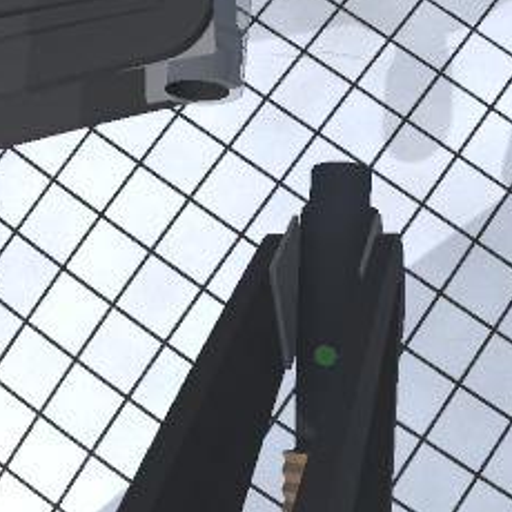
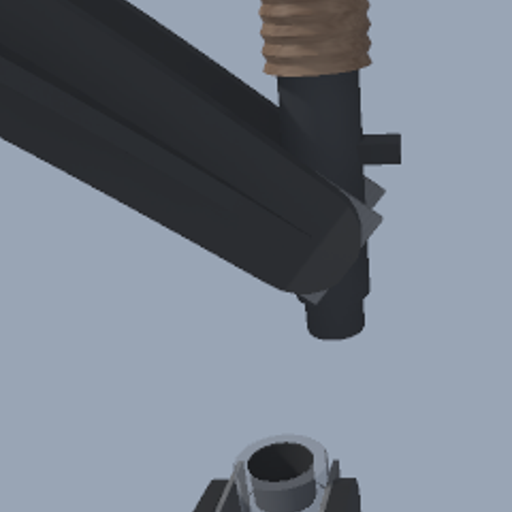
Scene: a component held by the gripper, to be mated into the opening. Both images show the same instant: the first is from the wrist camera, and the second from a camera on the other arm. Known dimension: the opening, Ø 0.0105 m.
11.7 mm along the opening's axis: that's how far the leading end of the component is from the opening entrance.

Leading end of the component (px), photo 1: (341, 168)
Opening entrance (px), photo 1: (197, 91)
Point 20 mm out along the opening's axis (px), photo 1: (187, 208)
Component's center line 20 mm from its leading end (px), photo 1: (337, 287)
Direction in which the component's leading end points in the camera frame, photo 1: [0.01, -0.99, 0.12]
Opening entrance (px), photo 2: (280, 461)
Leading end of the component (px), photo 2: (336, 327)
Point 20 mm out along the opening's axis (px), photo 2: (264, 353)
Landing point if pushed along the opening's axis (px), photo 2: (341, 384)
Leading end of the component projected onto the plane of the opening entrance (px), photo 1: (344, 102)
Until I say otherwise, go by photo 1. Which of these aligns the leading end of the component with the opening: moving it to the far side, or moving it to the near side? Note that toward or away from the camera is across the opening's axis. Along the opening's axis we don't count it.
Near side
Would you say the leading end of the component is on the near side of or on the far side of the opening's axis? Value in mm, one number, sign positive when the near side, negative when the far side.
-1.7
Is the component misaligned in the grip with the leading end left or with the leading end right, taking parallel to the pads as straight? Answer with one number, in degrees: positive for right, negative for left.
0
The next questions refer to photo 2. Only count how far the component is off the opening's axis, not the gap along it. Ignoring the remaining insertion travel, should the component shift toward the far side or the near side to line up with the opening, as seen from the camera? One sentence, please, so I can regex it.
It should shift toward the near side.
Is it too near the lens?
No
